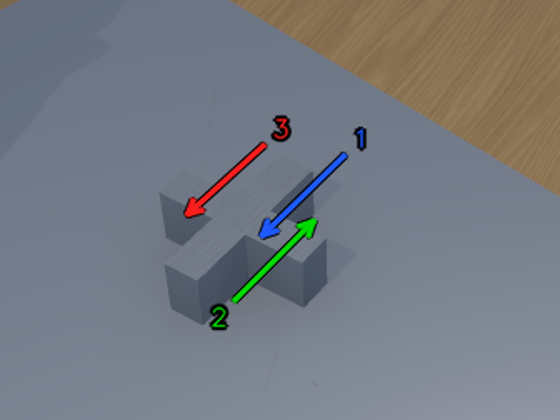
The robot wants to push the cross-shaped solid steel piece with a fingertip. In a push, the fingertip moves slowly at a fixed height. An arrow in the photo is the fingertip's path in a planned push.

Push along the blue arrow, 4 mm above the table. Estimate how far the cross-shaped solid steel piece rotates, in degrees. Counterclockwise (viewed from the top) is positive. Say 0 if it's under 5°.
0
